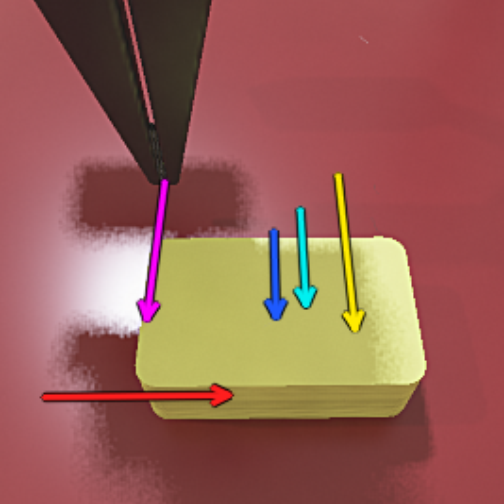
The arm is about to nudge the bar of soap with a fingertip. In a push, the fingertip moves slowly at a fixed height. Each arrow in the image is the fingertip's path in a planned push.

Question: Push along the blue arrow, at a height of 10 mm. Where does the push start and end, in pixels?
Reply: From [273, 231] to [276, 316]

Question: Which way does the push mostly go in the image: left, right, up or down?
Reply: down

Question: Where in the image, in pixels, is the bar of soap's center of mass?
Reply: [278, 326]

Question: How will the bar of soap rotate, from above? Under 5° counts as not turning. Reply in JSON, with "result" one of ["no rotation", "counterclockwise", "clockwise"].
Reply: {"result": "no rotation"}
